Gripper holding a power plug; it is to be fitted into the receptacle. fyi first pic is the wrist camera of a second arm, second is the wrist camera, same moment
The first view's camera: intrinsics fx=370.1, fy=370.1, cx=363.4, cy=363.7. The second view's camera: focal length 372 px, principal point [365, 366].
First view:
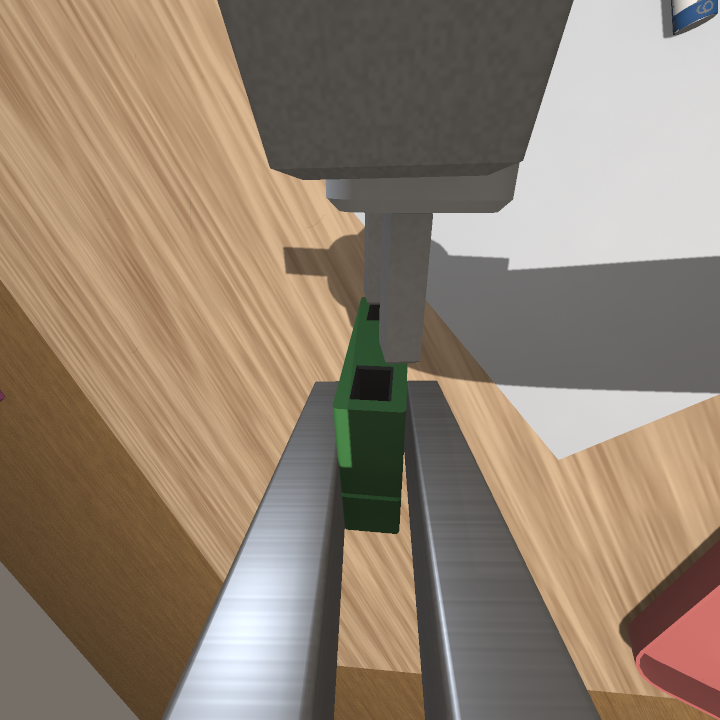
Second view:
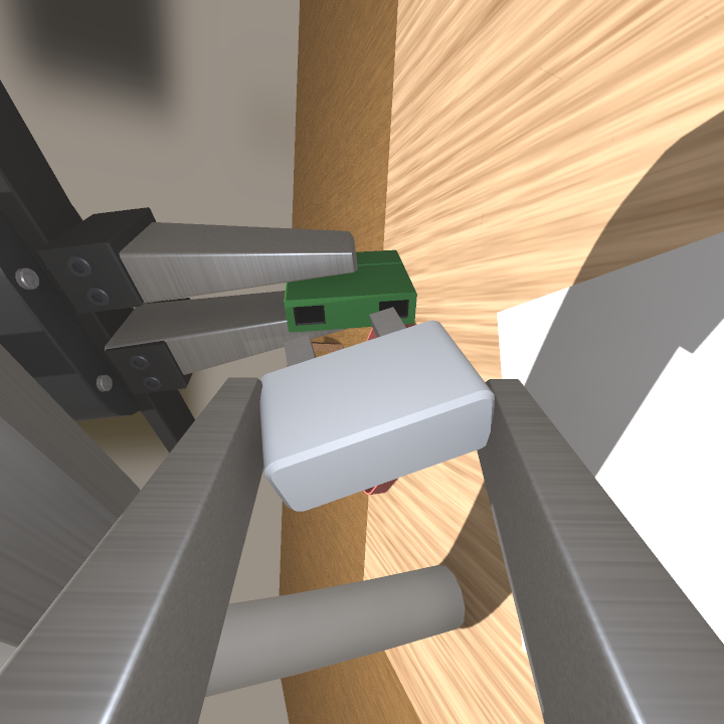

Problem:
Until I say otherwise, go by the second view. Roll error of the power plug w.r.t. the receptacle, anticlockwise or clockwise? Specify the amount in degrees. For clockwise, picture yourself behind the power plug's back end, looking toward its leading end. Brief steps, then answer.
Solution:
Across its leading end, its midline runs from [286, 347] to [393, 312]
Matched to the receptacle, that would run from [283, 338] to [394, 321]
So it's rolled about 11° anticlockwise
=> 11° anticlockwise
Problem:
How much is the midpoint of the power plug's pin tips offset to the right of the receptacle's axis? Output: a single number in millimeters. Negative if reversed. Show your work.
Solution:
Leading end at [340, 329], receptacle at [352, 312]
Gap along the axis ≈ 5.6 mm
Pushed straight in, it lands at [339, 317]
Its miss has a component of 13.6 px to the left
Scale that way ≈ 3.83 px/mm
Offset = 13.6 / 3.83 = 3.6 mm
=> -3.6
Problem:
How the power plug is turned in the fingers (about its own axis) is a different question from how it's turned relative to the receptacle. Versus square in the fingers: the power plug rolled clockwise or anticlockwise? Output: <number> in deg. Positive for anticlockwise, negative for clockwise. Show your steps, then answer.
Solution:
Across its leading end, its midline runs from [286, 347] to [393, 312]
Square in the fingers, that would run from [283, 338] to [394, 321]
So it's rolled about 11° anticlockwise
=> +11
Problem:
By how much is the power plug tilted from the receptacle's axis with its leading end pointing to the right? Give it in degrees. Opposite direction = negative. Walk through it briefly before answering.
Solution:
Leading end at [340, 329]
30 mm back along its center line: [373, 416]
If it were straight, that would be at [351, 417]
The difference has a component of 22.1 px to the right
At about 5.28 px/mm, that's 22.1 / 5.28 = 4.2 mm
Its back end leans asin(4.2 / 30) = 8° that way, so its leading end points to the left
=> -8
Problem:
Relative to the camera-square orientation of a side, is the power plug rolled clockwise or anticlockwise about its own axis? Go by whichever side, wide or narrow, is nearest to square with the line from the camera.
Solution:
clockwise
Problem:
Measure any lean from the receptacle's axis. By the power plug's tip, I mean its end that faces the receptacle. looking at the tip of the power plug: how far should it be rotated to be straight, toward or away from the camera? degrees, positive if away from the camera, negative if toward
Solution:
+2°
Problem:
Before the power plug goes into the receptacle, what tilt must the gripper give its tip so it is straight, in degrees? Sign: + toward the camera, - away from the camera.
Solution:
-2°
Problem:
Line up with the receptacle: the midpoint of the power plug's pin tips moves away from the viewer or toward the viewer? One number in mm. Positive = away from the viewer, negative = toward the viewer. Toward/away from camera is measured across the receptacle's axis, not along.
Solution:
-1.0
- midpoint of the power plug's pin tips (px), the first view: [385, 321]
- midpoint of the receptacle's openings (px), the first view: [378, 341]
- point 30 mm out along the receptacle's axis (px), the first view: [378, 125]
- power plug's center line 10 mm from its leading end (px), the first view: [388, 252]
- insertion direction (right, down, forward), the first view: [0.02, 0.82, 0.58]
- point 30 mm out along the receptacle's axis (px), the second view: [365, 391]
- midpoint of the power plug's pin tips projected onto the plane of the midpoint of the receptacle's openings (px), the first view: [385, 353]
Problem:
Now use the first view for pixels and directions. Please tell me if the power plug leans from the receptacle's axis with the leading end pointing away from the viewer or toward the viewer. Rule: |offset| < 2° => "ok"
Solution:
toward
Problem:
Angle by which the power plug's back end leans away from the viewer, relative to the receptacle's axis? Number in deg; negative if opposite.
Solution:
+8
